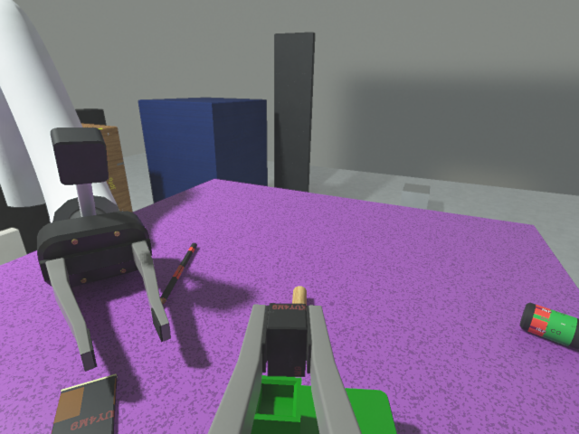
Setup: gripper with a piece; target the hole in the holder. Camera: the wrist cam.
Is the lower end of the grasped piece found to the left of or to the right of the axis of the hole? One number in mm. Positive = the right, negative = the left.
4
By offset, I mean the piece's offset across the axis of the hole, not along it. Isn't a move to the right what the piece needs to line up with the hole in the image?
No
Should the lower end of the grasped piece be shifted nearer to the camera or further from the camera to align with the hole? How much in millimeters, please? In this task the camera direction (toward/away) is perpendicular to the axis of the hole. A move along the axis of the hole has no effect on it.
Further, 5 mm
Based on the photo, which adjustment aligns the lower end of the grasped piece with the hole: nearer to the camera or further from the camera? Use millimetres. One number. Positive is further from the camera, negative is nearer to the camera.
5
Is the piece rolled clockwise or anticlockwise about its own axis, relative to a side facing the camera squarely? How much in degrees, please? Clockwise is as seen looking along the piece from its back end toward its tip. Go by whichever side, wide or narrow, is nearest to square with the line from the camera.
0 degrees
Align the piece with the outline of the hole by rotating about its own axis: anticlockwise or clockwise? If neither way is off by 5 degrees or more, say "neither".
neither
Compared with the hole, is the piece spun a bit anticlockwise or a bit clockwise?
anticlockwise
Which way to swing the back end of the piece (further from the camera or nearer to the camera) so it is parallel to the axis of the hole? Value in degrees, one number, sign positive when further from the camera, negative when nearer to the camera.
0
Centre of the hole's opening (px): [276, 396]
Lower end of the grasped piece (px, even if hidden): [286, 362]
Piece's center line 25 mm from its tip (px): [287, 315]
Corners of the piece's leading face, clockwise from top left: [270, 349], [302, 350], [303, 376], [268, 376]
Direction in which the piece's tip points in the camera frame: [-0.02, 0.93, 0.38]
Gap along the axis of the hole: 26 mm
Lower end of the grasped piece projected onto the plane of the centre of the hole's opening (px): [285, 405]
